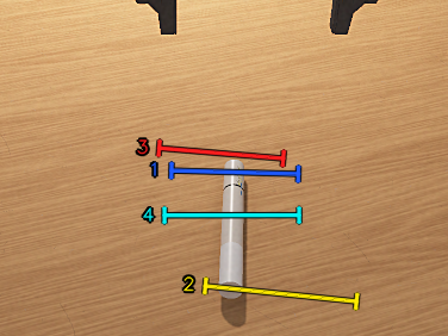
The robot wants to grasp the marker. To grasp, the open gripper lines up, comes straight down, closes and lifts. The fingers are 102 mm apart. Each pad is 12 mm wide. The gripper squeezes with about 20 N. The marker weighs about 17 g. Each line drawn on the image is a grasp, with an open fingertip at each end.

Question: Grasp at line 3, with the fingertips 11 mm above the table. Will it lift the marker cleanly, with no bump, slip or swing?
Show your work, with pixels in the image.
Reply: Open fingertips: [159, 148] and [283, 158]
Way in: clear.
Between the pads: nothing. They close 7 mm to the side of it.
Answer: No
